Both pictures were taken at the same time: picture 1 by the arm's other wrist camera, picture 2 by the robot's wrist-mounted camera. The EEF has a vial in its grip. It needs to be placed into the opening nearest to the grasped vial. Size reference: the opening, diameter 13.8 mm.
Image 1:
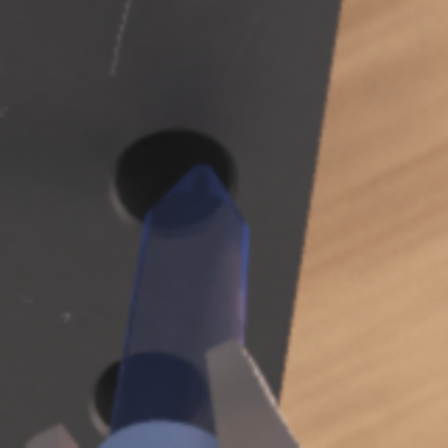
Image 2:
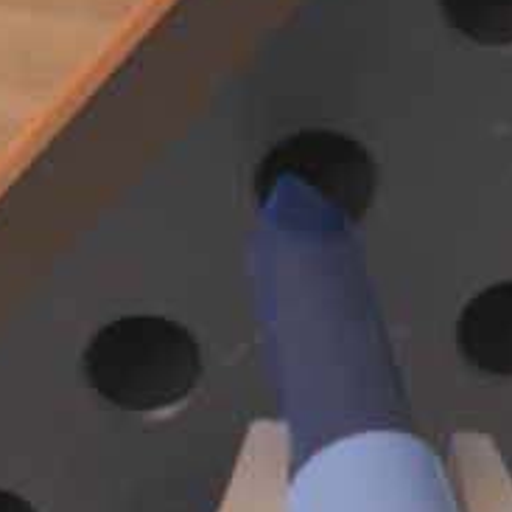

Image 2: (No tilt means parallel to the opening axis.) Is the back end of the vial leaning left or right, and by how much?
Right, 9.1°

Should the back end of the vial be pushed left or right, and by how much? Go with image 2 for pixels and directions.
Left, 9.1°

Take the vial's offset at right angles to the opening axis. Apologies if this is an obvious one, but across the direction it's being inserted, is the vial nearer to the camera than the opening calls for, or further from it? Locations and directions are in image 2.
nearer

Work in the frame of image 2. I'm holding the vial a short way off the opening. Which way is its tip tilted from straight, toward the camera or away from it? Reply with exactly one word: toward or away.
toward

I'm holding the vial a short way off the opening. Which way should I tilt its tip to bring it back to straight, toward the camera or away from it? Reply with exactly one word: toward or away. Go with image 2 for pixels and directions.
away

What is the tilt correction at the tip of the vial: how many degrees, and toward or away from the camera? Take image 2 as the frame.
4.7° away from the camera

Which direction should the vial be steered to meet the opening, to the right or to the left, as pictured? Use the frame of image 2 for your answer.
It should be steered to the right.

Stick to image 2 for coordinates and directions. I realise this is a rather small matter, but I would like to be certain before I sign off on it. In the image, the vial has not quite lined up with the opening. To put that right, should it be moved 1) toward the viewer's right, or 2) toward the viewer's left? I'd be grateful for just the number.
1

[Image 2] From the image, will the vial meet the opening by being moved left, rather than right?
No
